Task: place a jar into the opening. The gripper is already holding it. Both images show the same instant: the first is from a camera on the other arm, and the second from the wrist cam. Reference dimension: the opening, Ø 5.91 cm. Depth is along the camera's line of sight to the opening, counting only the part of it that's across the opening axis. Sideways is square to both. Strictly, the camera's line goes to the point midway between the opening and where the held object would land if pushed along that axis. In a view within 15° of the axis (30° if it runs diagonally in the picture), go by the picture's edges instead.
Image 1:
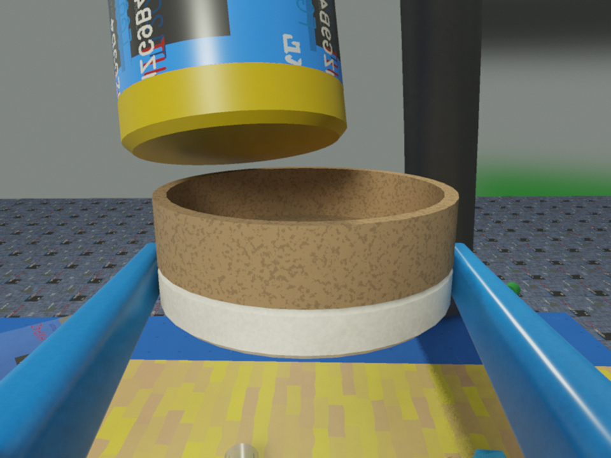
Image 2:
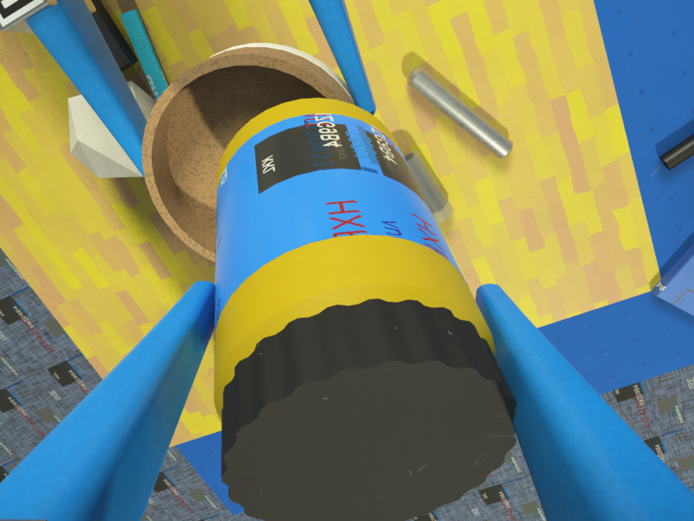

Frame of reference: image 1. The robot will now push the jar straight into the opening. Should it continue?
Not yet. Tilt the jar's back end 5° right and 16° to the near side, pivoting on its leading end. Move the jar 14.7 mm right and 8.1 mm to the near side. Then slide it straight in.
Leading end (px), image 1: (238, 147)
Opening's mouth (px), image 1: (305, 187)
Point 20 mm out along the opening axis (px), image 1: (305, 93)
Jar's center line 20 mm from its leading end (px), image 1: (230, 61)
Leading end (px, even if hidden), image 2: (312, 183)
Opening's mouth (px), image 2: (255, 174)
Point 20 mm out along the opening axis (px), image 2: (240, 200)
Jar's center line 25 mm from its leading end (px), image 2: (324, 239)
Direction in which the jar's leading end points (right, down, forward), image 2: [-0.17, -0.63, 0.76]
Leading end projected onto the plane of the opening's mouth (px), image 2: (314, 173)
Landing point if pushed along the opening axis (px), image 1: (239, 182)
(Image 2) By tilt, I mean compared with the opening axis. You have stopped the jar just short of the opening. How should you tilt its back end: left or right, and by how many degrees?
Left, 16°
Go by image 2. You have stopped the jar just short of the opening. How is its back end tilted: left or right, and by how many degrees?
Right, 16°
